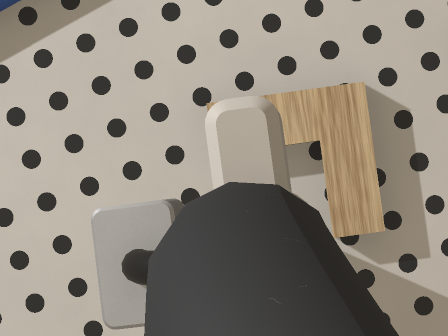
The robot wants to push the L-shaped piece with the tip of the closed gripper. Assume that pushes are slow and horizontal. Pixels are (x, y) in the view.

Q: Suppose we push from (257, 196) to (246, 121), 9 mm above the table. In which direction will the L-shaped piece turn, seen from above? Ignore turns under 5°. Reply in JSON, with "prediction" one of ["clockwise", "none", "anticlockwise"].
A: {"prediction": "clockwise"}
